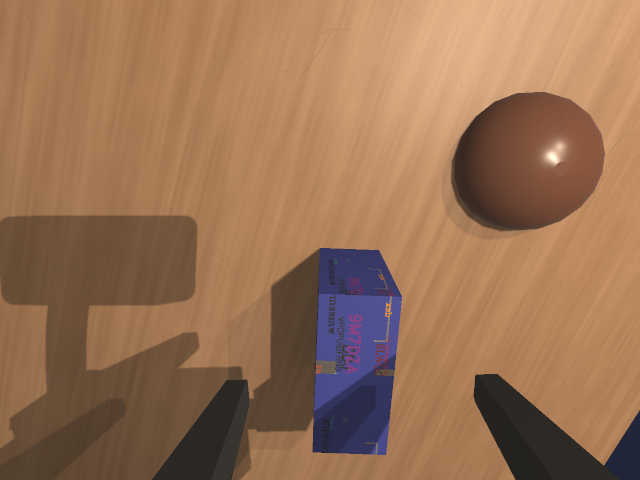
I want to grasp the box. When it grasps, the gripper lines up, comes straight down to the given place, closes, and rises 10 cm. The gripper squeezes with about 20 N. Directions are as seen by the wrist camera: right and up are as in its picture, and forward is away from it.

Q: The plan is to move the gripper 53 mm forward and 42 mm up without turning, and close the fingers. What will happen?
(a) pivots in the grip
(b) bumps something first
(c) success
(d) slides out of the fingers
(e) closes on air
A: e

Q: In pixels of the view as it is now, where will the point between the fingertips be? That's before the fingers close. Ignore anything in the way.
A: (348, 249)
